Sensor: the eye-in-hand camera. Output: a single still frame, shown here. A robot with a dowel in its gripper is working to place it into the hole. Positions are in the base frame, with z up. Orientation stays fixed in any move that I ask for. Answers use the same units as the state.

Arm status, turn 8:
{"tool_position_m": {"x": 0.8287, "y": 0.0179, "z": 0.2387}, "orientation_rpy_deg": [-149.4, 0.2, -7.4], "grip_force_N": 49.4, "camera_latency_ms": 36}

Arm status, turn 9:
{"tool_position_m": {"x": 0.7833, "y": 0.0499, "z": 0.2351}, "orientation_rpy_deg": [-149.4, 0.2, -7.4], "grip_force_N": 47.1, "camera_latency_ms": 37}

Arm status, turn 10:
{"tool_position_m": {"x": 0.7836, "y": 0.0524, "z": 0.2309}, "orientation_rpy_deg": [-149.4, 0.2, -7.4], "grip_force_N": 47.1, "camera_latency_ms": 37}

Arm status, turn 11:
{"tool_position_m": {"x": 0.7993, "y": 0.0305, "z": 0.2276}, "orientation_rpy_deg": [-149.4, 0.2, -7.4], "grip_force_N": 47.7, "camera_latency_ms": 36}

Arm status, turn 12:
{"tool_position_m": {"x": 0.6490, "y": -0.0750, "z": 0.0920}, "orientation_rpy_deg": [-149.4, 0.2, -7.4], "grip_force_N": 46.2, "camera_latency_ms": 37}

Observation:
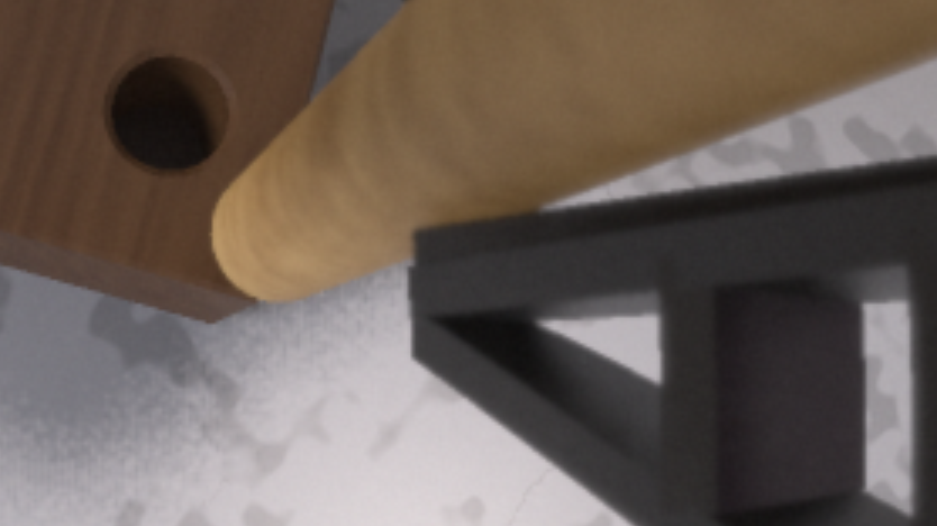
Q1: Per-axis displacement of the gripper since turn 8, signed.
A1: {"x": -0.1797, "y": -0.0929, "z": -0.1467}
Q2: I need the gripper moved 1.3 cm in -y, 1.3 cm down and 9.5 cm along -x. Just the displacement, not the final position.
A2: {"x": -0.0950, "y": -0.0130, "z": -0.0130}
